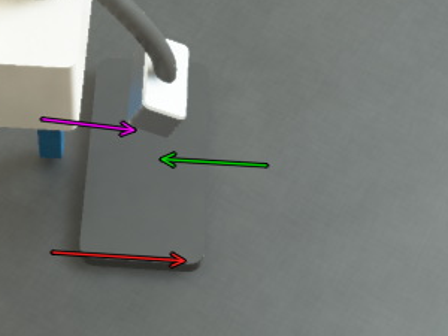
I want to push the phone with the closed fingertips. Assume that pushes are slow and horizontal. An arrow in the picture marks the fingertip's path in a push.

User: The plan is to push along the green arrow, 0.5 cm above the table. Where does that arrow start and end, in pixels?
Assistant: From (266, 165) to (162, 159)

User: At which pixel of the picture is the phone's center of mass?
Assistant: (147, 158)

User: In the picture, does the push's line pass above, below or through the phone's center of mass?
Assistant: Through it

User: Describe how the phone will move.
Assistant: It slides along with almost no turn.
